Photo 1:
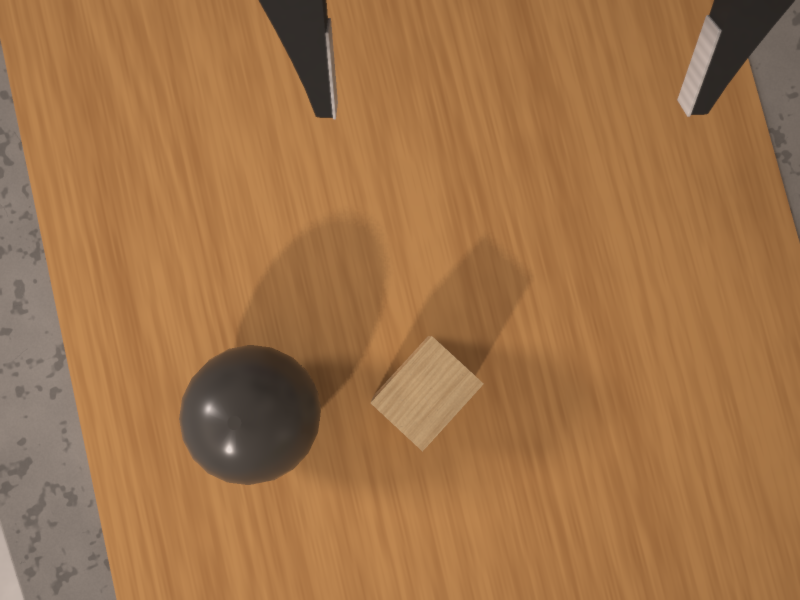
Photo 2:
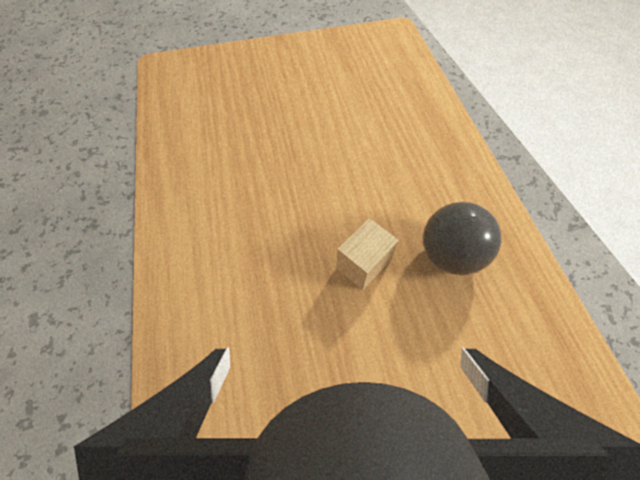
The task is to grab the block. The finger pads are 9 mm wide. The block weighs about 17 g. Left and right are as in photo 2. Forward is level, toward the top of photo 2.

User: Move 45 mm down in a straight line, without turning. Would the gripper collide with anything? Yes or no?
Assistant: No
